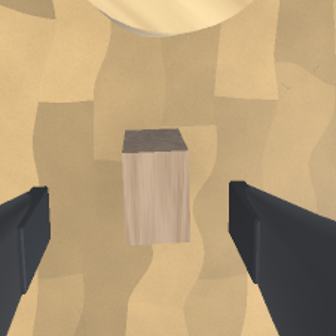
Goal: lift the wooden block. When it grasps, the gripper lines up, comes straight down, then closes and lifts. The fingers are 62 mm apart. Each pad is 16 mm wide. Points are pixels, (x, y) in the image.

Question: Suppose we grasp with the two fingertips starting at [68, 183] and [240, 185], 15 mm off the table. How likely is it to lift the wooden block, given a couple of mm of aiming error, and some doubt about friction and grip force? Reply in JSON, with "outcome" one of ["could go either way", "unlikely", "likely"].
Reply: {"outcome": "likely"}
